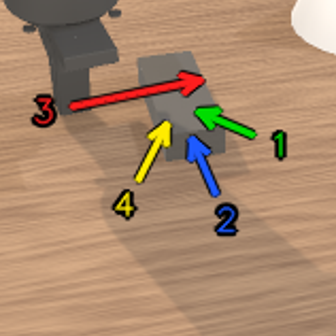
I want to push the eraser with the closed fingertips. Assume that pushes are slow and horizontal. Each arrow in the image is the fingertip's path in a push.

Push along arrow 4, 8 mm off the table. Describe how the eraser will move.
It slides, and turns counterclockwise by about 15° (seen from above).
